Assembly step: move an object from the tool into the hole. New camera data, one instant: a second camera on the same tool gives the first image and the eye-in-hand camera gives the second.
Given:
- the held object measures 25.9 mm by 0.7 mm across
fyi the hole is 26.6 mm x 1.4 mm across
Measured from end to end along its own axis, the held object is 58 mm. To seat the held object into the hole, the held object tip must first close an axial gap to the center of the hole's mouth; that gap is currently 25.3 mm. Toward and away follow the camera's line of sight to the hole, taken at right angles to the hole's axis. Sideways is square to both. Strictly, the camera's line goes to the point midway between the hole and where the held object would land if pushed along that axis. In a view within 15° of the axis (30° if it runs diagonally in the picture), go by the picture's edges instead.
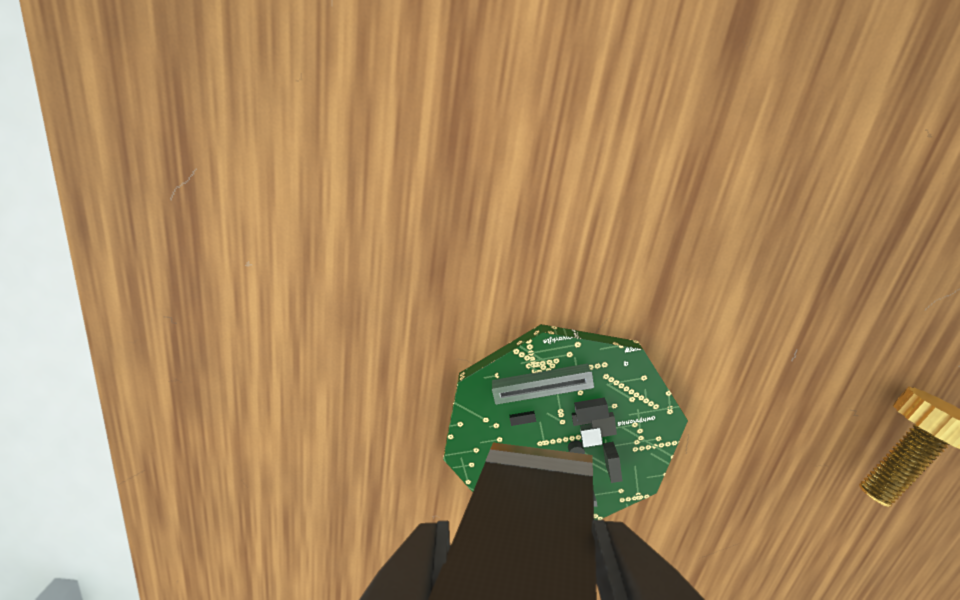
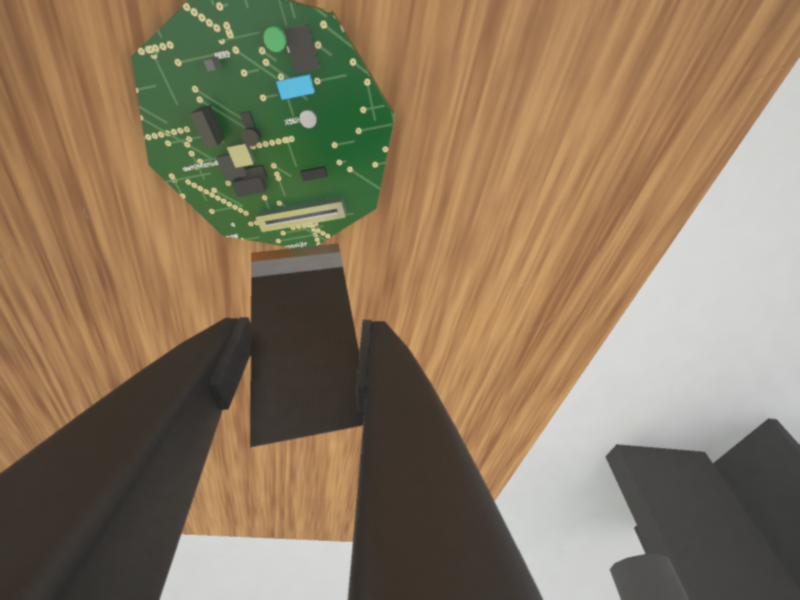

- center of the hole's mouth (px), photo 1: [542, 388]
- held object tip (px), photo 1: [541, 449]
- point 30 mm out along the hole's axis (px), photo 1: [555, 454]
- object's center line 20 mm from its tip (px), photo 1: [533, 493]
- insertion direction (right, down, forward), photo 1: [0.02, -0.38, 0.93]
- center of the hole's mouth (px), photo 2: [300, 217]
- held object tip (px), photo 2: [295, 248]
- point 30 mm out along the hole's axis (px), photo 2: [284, 263]
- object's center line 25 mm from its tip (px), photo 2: [301, 313]
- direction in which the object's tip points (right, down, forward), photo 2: [-0.22, -0.76, 0.61]
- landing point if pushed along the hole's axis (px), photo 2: [308, 211]
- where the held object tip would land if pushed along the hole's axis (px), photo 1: [532, 394]

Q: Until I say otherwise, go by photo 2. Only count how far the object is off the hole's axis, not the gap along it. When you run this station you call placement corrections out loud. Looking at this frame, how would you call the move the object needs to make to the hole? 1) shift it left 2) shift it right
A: 1

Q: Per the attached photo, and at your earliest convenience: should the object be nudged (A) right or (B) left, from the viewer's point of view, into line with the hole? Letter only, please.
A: B

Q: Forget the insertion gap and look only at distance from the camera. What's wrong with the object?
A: Too close to the camera.

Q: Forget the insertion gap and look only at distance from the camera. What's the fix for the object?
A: Move it away from the camera.

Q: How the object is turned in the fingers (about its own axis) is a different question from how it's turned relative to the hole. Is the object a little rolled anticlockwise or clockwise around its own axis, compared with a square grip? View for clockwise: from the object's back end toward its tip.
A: clockwise

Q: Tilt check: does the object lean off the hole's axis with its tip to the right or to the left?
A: left

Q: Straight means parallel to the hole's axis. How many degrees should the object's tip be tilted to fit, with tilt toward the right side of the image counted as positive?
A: 15.6°

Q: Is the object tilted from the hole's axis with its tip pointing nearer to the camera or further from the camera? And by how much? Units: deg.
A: 7.0° nearer

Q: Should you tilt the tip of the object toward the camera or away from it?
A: away

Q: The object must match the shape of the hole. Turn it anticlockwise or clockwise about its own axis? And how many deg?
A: 11.9° anticlockwise

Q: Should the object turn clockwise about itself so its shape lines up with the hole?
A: no
